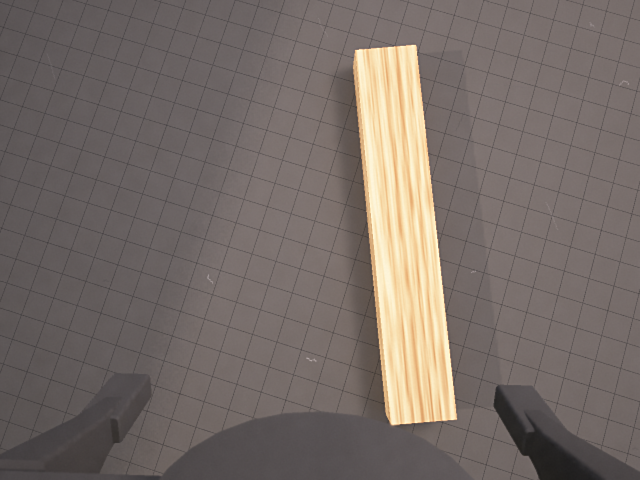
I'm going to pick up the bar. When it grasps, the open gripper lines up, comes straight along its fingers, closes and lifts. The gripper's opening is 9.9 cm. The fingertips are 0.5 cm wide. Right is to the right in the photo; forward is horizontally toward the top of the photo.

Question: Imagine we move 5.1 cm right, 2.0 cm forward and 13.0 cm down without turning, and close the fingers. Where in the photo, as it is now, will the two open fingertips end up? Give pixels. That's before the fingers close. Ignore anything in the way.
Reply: (325, 298) and (494, 303)

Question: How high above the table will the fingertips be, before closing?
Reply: 1.3 cm

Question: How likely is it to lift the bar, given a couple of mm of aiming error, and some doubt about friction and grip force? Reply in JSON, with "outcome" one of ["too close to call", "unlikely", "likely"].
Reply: {"outcome": "likely"}

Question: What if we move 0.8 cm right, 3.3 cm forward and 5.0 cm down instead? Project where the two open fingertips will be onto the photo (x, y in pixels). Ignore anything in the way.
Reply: (221, 273) and (463, 279)

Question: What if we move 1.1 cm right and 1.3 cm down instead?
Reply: (203, 375) and (514, 385)
